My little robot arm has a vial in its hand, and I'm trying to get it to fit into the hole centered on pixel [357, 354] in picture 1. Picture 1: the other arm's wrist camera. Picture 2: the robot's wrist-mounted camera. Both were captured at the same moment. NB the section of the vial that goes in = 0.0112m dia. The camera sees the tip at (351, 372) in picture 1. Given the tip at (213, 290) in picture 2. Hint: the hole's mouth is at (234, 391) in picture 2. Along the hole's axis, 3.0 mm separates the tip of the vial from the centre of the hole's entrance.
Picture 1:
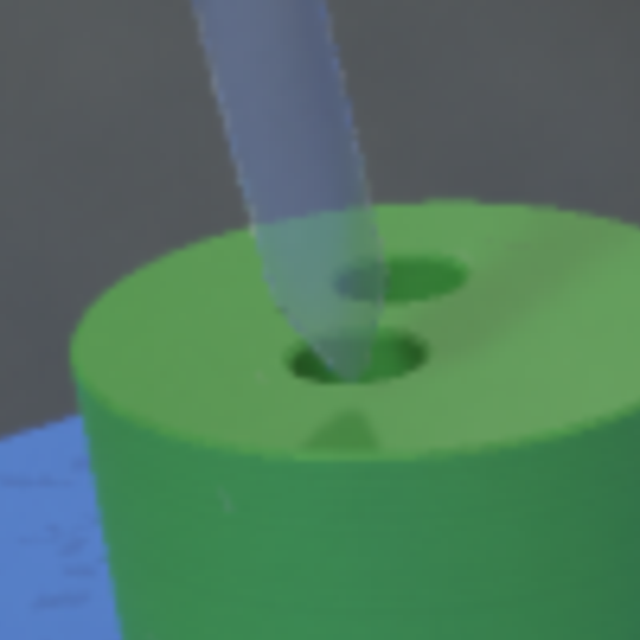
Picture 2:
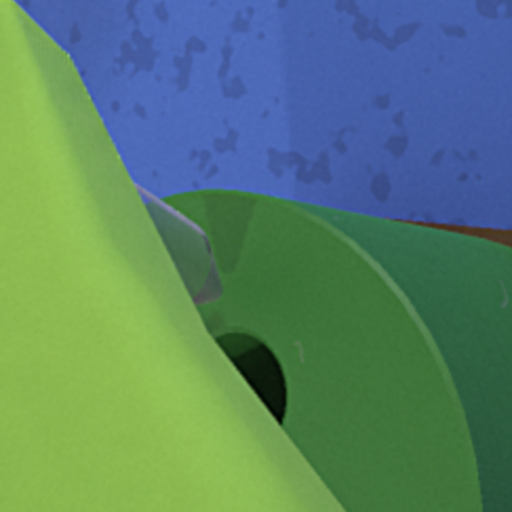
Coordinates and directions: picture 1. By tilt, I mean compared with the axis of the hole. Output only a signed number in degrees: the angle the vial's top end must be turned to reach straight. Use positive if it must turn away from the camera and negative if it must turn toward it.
13.5

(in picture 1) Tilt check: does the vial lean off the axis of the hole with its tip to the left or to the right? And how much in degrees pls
Right, 6.2 degrees

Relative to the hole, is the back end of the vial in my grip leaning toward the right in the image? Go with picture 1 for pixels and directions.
No

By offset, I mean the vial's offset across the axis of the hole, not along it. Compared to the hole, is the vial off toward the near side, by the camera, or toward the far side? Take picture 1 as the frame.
Toward the near side, 12 mm.

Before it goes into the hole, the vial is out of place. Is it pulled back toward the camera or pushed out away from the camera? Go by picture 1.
Pulled back

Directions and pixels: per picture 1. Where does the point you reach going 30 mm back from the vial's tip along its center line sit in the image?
(283, 99)

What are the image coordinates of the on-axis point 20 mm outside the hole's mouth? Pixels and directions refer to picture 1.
(335, 160)

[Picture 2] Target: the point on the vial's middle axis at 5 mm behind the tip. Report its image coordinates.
(192, 277)

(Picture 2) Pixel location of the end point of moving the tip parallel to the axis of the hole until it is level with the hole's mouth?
(227, 292)

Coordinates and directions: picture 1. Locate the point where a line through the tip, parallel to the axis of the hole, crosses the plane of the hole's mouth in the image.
(354, 400)

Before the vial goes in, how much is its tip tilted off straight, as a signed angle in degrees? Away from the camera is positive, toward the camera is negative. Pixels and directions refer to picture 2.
+3.9°

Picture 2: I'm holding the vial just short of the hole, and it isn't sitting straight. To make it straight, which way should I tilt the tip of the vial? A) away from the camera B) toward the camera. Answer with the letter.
B
